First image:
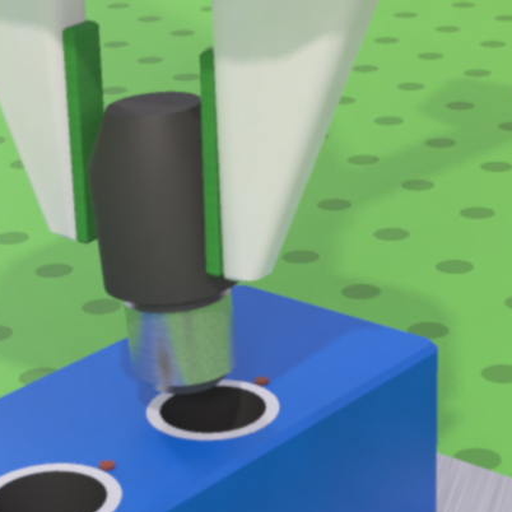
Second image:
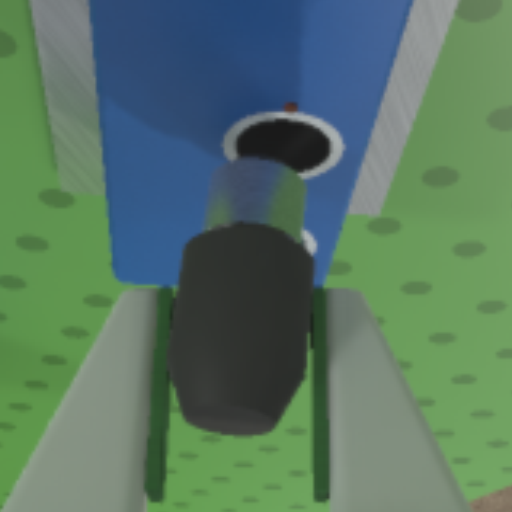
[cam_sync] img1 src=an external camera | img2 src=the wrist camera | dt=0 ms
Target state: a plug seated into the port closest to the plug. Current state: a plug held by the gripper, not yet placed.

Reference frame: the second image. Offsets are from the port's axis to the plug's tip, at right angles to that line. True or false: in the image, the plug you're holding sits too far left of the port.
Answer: True
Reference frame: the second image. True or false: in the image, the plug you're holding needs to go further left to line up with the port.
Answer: False
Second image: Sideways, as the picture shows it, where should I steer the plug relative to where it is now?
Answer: Further right
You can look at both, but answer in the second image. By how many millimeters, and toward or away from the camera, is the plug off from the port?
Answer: 1 mm away from the camera.
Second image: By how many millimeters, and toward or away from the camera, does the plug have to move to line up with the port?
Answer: 1 mm toward the camera.
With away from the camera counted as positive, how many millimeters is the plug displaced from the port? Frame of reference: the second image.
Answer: 1 mm
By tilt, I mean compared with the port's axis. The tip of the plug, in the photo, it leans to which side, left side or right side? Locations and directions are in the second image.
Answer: right
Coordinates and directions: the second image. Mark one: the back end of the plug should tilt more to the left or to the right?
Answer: right
